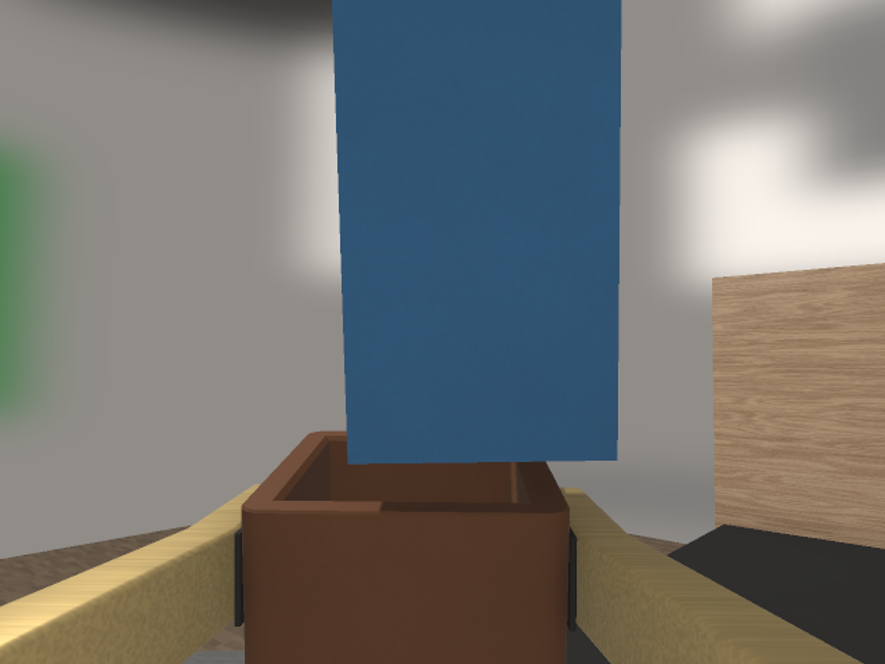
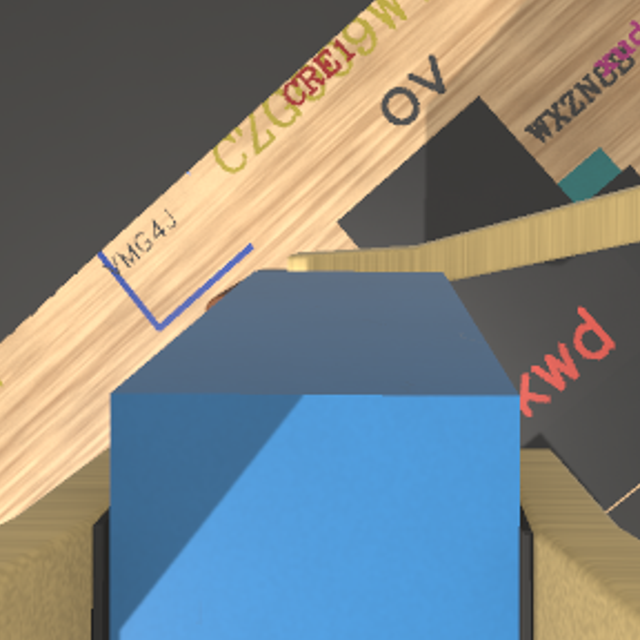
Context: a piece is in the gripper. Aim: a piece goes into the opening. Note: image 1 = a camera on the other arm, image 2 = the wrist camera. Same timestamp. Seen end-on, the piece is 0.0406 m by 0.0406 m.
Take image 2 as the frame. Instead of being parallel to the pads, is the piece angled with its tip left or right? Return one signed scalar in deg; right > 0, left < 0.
-1

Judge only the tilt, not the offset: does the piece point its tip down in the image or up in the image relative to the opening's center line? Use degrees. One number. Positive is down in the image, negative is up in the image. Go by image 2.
-1

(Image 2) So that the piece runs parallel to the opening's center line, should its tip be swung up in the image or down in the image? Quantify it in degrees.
Down, 1°

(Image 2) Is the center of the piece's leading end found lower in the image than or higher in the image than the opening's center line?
Higher

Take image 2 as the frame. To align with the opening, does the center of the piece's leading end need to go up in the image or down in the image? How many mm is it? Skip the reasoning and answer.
Down, 11.9 mm

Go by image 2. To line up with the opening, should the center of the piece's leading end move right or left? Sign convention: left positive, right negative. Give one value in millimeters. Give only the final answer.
+6.4

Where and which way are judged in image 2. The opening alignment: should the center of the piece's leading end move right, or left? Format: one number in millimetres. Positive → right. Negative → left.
-6.4

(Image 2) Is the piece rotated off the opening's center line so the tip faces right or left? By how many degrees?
Left, 1°
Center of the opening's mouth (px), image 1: (413,463)
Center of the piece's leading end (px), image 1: (476,429)
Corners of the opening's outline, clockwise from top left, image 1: (329,436), (510,438), (532,501), (280,498)
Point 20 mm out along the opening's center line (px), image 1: (413,360)
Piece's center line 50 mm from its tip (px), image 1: (473,148)
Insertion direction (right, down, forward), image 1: [0.00, 1.00, 0.09]
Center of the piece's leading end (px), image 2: (348,366)
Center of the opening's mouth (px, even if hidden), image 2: (320,413)
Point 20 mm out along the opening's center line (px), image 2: (314,435)
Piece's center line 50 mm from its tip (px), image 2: (339,425)
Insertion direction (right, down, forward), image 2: [0.03, 0.02, 1.00]
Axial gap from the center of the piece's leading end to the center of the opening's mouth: 8.3 mm
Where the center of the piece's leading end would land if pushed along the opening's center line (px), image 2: (349,359)
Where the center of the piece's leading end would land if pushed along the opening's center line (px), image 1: (476,474)

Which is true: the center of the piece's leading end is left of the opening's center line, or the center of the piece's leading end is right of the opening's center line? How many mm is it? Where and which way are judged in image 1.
Right, 11.8 mm

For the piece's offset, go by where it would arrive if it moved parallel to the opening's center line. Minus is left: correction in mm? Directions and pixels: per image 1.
-11.8 mm
